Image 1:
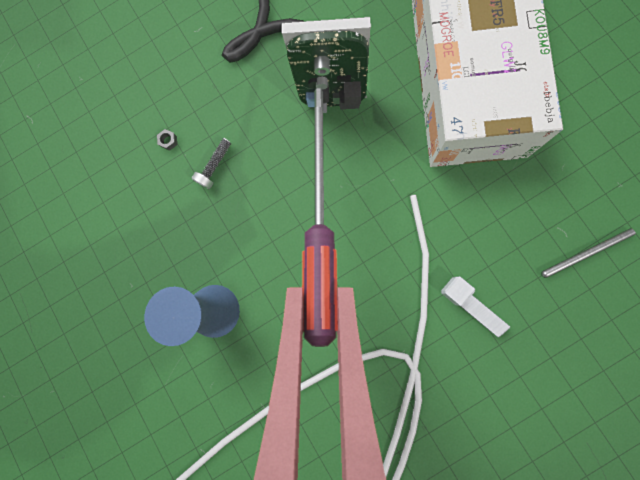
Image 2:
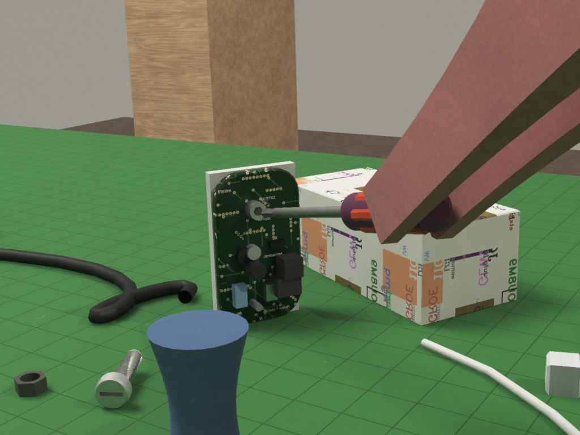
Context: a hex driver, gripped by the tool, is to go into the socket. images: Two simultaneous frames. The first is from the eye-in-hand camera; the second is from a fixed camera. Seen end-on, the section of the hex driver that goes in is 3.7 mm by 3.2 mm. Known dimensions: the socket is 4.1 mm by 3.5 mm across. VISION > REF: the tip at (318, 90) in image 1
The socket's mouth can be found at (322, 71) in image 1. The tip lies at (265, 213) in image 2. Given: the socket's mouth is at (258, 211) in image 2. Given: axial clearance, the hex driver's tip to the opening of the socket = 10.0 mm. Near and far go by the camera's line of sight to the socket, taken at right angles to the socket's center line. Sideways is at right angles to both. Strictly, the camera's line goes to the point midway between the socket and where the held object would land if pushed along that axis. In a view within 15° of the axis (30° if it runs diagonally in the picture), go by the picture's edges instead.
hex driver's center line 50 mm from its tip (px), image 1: (319, 191)
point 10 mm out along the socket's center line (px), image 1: (322, 92)
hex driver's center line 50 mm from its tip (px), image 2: (328, 212)
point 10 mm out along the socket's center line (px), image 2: (269, 217)
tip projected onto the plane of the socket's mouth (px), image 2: (254, 207)
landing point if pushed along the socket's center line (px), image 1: (318, 69)
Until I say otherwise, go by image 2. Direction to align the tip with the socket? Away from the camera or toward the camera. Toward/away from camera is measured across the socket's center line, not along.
away
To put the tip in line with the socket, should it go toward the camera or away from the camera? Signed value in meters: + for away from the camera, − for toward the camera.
0.002
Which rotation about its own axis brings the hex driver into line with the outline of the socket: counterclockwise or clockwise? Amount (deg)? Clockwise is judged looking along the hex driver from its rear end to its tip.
Unclear from this view: probably between 1.0° counterclockwise and 30.0° counterclockwise. I'd look again from closer, or from another side.
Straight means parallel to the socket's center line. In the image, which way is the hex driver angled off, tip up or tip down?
Tip down
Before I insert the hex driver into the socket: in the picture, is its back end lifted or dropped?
Lifted
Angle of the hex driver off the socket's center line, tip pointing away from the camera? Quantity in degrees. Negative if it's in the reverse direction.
6.7
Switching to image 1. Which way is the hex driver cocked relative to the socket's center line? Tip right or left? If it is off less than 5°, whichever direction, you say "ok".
ok
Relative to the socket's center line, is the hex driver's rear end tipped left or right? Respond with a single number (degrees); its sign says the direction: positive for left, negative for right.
0.4
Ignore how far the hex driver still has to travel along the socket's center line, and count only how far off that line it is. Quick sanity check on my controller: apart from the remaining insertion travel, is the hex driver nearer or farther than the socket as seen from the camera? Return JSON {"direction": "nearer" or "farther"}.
{"direction": "nearer"}
